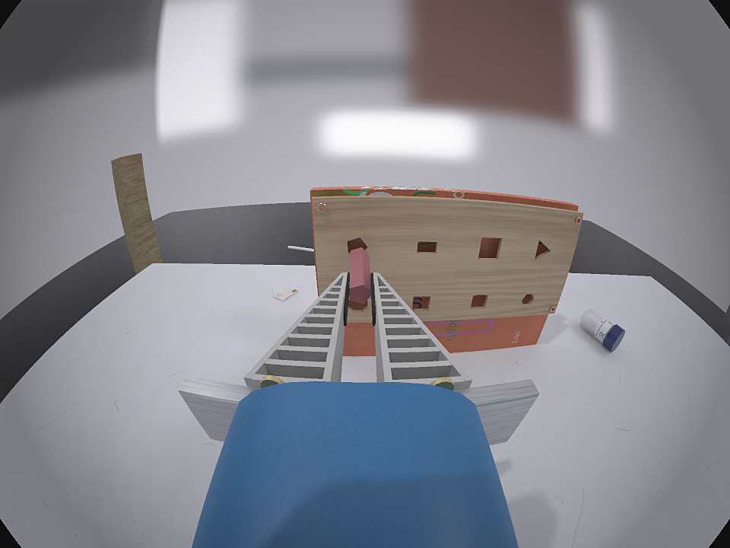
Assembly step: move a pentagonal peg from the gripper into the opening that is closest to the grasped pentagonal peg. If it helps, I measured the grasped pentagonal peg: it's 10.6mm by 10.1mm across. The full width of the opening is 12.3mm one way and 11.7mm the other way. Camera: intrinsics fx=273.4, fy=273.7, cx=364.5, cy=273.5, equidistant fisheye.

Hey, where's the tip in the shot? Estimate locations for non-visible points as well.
[358, 255]
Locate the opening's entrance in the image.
[356, 247]
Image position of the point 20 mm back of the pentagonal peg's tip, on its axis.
[359, 274]
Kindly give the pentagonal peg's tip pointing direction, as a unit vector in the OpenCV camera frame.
[-0.03, -0.52, 0.85]
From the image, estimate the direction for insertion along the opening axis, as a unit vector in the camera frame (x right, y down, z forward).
[-0.01, -0.45, 0.89]
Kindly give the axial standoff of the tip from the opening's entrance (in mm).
4
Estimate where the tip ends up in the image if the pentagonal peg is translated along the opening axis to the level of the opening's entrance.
[358, 253]
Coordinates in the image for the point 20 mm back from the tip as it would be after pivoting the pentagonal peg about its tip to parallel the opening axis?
[358, 271]
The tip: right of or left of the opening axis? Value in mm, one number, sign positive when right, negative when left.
+1
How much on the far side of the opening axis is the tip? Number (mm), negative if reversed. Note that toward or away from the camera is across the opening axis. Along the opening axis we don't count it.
+3
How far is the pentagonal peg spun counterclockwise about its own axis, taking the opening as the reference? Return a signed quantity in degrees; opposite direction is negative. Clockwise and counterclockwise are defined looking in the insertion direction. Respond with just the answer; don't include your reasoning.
-1
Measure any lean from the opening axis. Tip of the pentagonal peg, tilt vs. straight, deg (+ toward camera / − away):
4°
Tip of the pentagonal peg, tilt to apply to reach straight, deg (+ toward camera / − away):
-4°
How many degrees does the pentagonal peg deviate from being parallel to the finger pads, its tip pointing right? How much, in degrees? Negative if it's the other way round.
-1
